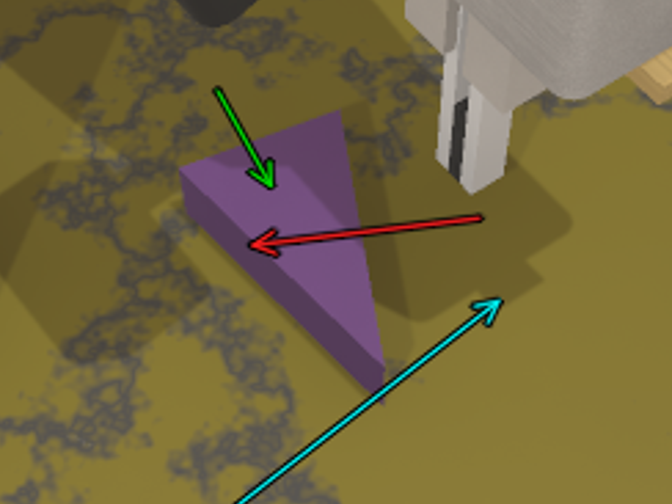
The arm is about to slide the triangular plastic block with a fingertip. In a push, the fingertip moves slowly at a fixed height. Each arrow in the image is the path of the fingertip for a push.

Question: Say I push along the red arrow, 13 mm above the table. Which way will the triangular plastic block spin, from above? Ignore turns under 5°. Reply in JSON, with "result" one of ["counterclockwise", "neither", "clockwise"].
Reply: {"result": "clockwise"}
